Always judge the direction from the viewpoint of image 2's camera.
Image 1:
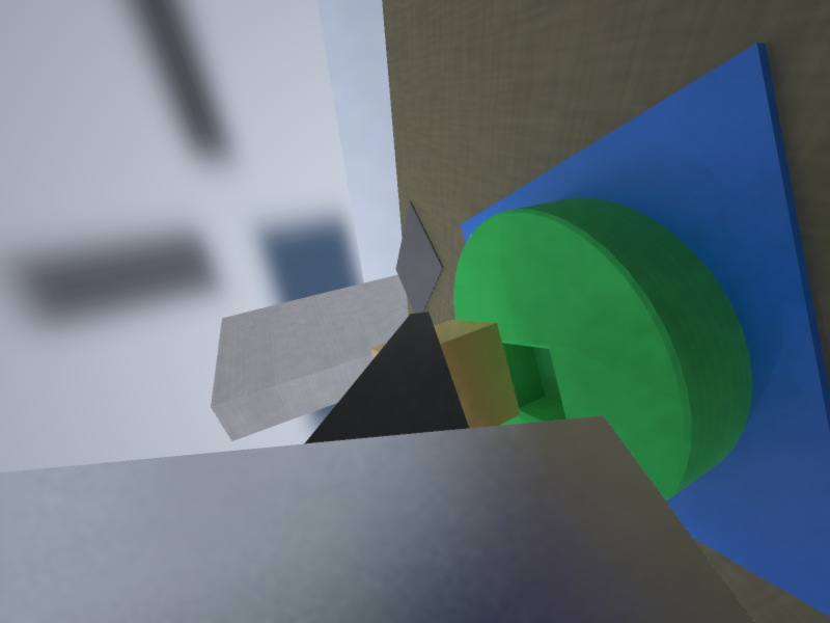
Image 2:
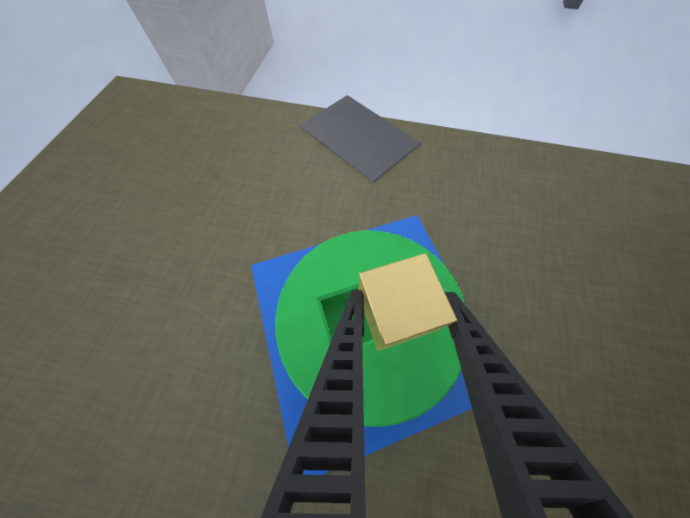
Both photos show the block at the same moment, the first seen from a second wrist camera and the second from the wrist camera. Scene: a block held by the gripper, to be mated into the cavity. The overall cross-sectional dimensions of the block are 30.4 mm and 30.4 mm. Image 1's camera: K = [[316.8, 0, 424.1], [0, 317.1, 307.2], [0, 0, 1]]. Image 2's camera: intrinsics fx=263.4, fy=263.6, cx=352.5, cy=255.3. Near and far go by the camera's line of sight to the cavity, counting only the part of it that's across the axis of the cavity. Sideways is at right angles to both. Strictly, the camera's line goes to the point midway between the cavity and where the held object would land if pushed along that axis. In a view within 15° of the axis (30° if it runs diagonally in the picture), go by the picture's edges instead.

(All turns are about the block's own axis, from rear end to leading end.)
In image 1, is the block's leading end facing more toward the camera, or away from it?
Away
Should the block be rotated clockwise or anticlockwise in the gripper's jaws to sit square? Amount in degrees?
18.8° clockwise
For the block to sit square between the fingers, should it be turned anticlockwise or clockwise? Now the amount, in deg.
18.8° clockwise
